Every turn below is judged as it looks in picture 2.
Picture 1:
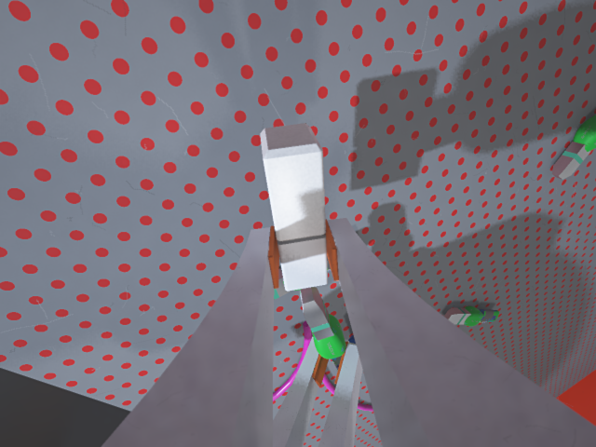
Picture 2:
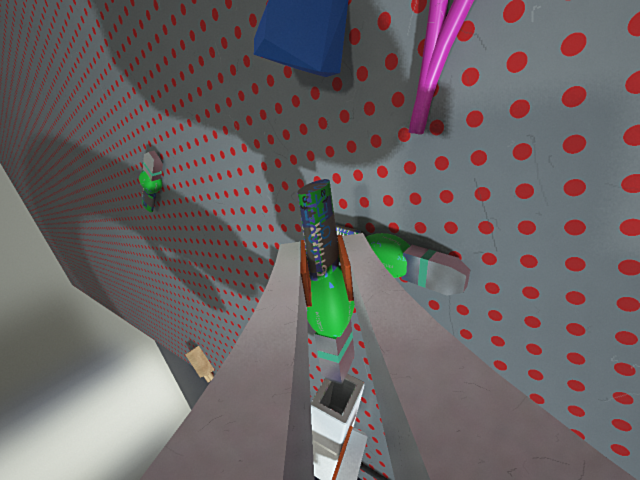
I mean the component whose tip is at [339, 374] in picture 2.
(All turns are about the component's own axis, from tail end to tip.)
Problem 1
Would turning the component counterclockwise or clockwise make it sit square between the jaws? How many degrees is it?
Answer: Counterclockwise, 30 degrees

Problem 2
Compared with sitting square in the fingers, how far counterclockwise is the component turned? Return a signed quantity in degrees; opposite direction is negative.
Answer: -30

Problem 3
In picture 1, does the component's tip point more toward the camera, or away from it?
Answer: Toward
